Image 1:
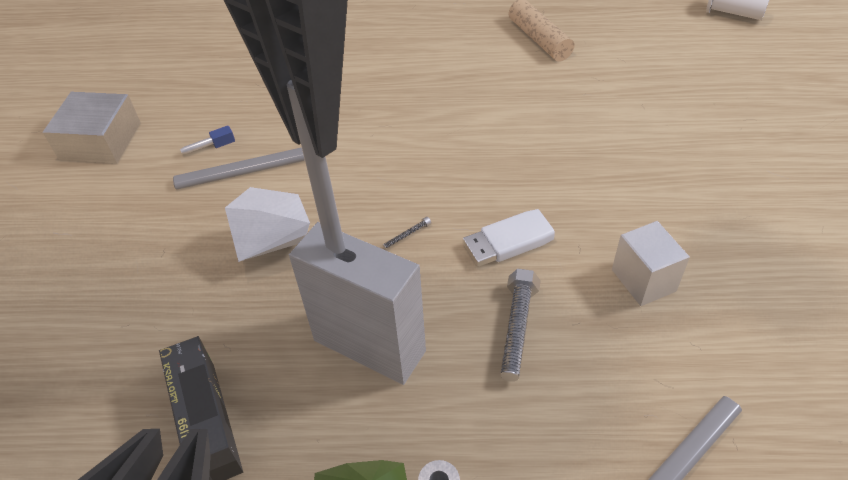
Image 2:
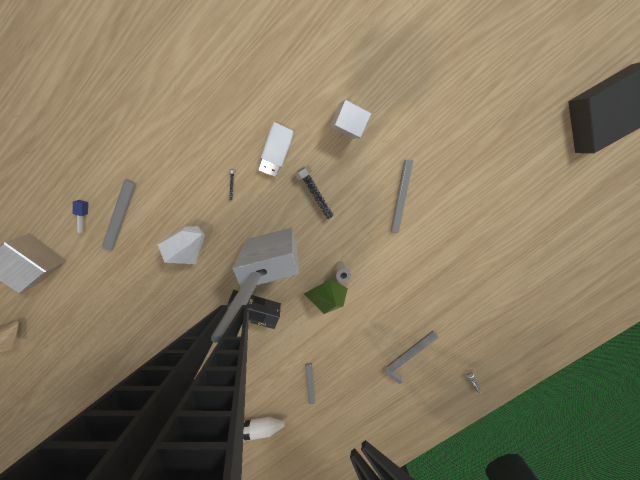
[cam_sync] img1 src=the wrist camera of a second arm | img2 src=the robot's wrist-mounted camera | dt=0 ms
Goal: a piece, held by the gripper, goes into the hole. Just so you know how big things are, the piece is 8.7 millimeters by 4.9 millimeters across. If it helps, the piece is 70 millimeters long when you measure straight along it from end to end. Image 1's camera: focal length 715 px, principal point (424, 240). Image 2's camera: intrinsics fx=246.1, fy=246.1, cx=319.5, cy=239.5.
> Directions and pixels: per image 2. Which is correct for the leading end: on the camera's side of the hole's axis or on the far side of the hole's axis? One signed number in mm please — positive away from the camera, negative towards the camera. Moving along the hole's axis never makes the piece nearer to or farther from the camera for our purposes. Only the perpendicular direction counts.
1.8
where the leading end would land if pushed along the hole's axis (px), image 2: (255, 273)
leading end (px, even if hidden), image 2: (255, 274)
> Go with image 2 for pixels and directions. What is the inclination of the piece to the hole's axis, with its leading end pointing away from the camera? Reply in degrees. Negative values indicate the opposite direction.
1.3
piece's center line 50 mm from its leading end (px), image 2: (232, 315)
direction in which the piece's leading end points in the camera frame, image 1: [0.08, 0.73, 0.68]
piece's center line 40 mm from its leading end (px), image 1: (315, 161)
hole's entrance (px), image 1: (344, 254)
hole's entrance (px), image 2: (260, 272)
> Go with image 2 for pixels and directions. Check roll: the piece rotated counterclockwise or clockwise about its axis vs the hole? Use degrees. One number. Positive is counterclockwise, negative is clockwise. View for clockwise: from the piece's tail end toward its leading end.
-13.4
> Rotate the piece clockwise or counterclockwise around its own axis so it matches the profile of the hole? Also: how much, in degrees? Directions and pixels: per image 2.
counterclockwise, 13.4°
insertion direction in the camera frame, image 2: [-0.11, -0.37, 0.92]
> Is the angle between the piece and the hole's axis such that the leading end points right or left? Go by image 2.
right
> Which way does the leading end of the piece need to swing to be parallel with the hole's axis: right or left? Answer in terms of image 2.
left
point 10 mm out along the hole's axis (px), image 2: (259, 279)
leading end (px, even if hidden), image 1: (335, 248)
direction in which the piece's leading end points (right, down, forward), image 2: [0.00, -0.31, 0.95]
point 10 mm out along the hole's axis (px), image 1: (341, 237)
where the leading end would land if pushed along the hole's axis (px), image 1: (336, 250)
